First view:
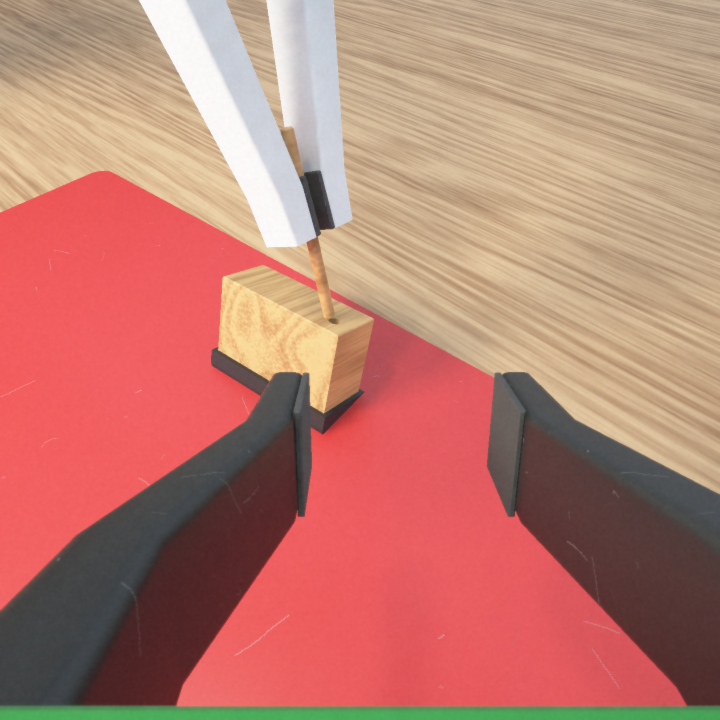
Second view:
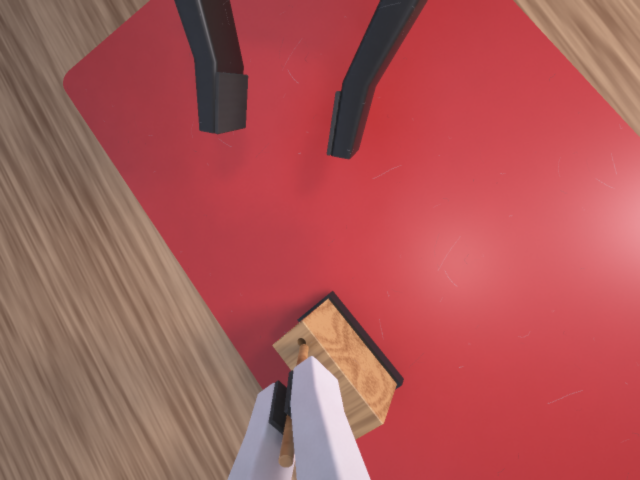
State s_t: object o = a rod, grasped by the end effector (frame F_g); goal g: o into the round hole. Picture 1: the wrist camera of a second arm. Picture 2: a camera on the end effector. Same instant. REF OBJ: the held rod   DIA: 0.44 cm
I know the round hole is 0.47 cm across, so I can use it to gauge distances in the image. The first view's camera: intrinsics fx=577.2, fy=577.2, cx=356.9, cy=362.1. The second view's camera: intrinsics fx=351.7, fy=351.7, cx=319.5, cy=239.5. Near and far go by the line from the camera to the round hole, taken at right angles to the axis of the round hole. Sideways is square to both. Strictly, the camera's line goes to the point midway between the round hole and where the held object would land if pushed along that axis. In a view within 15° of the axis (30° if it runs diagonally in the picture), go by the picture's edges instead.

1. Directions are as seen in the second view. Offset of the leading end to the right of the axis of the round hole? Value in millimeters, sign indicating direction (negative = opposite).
2.7

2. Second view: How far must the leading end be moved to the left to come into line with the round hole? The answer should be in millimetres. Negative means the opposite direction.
2.7
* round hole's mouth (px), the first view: (334, 321)
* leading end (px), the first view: (329, 316)
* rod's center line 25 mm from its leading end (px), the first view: (315, 256)
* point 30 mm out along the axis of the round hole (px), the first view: (347, 246)
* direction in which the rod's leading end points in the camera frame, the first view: [0.17, 0.82, 0.55]
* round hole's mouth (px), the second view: (301, 342)
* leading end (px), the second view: (304, 347)
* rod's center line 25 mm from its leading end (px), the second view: (299, 377)
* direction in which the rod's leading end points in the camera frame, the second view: [0.03, -0.19, 0.98]
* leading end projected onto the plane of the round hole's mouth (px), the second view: (304, 347)
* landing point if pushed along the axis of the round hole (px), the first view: (329, 318)
